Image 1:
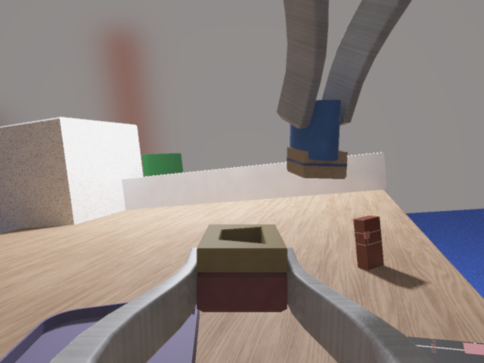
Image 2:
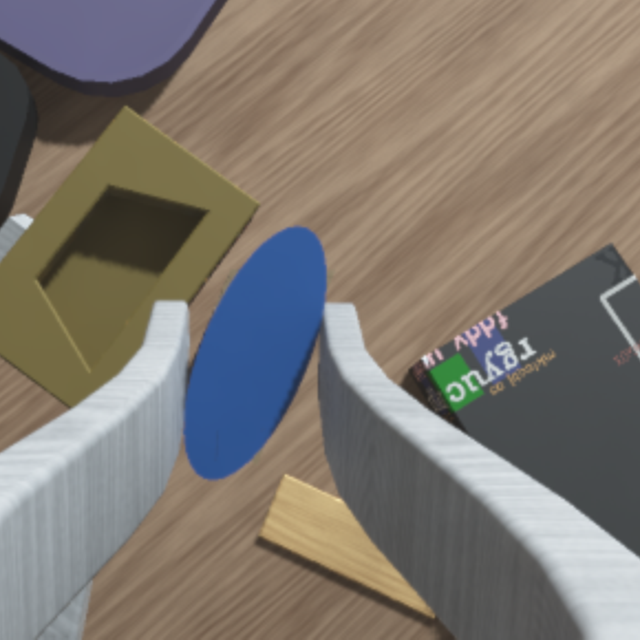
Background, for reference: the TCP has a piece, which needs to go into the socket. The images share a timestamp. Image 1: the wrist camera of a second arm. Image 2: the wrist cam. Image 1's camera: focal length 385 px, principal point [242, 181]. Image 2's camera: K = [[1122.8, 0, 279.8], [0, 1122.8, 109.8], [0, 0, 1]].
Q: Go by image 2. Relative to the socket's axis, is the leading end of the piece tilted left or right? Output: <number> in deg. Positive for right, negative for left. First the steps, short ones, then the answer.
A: Leading end at [249, 345]
20 mm back along its center line: [253, 348]
If it were straight, that would be at [262, 335]
The difference has a component of 8.6 px left
At about 6.85 px/mm, that's 8.6 / 6.85 = 1.3 mm
Its rear end leans asin(1.3 / 20) = 4° that way, so its leading end points right
Final answer: 4
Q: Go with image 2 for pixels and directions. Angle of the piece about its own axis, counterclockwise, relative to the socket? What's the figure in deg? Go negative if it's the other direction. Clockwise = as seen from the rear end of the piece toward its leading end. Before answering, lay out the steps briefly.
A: Across its leading end, its midline runs from [213, 430] to [283, 262]
Matched to the socket, that would run from [196, 420] to [300, 272]
So it's rolled about 13° counterclockwise
Final answer: 13
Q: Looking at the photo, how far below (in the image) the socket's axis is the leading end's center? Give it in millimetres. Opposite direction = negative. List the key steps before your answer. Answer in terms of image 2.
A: Leading end at [249, 345], socket at [111, 260]
Gap along the axis ≈ 25.4 mm
Pushed straight in, it lands at [235, 355]
Its miss has a component of 93.3 px down in the image
Scale that way ≈ 5.46 px/mm
Offset = 93.3 / 5.46 = 17.1 mm
Final answer: 17.1
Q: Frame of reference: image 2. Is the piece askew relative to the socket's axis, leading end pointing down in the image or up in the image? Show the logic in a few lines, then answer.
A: Leading end at [249, 345]
20 mm back along its center line: [253, 348]
If it were straight, that would be at [262, 335]
The difference has a component of 13.1 px down in the image
At about 7.01 px/mm, that's 13.1 / 7.01 = 1.9 mm
Its rear end leans asin(1.9 / 20) = 5° that way, so its leading end points up in the image
Final answer: Up
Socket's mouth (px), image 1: [241, 234]
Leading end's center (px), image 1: [311, 174]
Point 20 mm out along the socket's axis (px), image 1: [241, 186]
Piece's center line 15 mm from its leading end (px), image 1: [312, 137]
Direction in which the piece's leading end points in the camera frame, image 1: [0.00, 0.99, 0.17]
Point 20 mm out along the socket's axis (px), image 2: [109, 243]
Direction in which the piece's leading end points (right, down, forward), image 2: [-0.06, 0.18, 0.98]
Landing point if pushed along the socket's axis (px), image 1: [310, 234]
